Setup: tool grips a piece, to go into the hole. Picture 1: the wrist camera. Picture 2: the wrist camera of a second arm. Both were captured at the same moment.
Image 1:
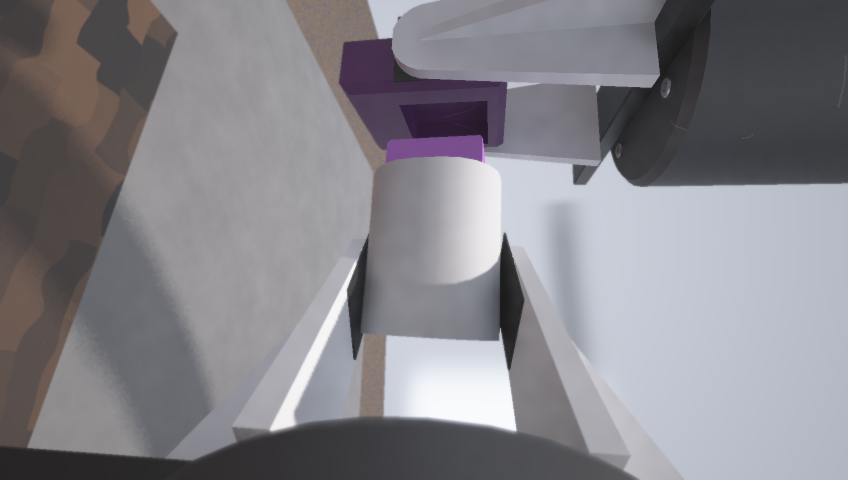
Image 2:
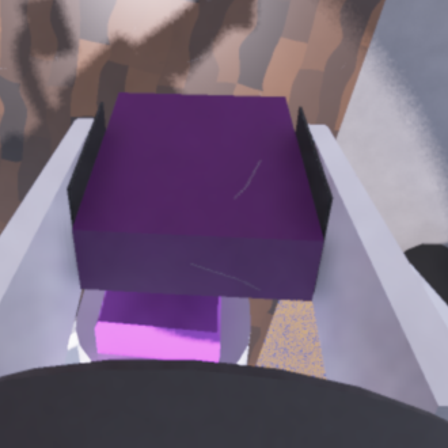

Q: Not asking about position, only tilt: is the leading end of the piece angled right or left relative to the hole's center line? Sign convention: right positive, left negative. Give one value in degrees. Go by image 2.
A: +1
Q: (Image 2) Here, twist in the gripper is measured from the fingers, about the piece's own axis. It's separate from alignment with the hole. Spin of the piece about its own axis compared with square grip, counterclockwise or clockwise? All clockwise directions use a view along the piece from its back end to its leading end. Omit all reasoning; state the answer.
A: counterclockwise
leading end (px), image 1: [441, 157]
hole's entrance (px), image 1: [447, 126]
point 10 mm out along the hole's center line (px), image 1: [445, 154]
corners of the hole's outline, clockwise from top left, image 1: [398, 105], [487, 100], [487, 143], [415, 146]
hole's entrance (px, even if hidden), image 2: [205, 230]
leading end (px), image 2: [164, 280]
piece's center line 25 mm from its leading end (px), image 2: [164, 351]
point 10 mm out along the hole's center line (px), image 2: [204, 265]
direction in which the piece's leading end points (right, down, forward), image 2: [0.00, -0.86, -0.51]
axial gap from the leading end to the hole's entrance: 15.2 mm
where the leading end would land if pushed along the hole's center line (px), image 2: [163, 228]
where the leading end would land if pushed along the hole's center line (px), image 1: [443, 111]
